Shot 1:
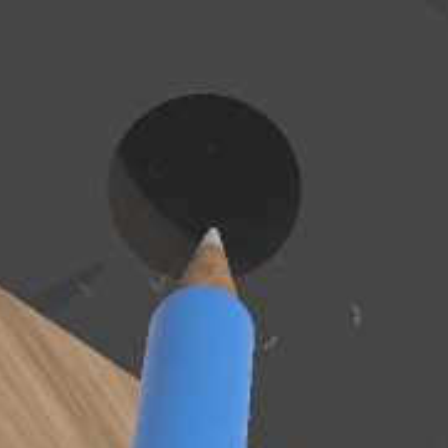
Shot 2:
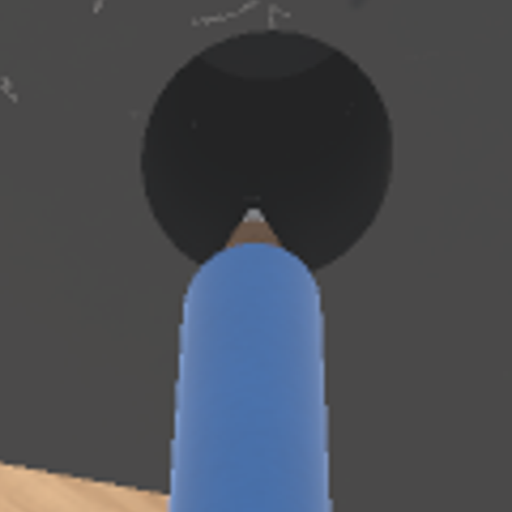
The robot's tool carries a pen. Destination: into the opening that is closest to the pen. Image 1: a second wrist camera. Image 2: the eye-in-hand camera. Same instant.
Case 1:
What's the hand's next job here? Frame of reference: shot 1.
It's lined up and straight, so guide it straight in.
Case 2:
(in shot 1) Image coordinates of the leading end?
(213,232)
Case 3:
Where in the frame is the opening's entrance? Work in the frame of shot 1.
(204,192)
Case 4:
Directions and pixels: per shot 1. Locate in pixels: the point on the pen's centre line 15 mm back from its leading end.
(201,332)
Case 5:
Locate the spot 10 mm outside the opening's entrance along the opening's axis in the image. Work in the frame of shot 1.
(196,251)
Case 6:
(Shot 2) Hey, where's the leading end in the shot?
(253,215)
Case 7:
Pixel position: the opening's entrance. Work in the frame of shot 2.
(268,156)
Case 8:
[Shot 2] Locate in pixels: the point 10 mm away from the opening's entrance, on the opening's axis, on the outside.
(268,211)
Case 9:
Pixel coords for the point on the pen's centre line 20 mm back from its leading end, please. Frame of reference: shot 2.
(251,343)
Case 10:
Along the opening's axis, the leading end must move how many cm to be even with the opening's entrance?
0.8 cm
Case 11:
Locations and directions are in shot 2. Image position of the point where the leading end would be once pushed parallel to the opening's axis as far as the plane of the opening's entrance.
(253,172)
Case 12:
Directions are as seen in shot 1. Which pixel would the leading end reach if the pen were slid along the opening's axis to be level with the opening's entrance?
(218,185)
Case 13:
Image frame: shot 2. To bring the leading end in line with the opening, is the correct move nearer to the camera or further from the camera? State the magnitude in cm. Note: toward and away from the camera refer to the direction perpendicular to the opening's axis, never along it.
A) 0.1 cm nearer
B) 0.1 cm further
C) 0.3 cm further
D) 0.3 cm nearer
A
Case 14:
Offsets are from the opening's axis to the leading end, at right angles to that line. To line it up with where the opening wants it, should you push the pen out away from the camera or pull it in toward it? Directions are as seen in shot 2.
Pull in
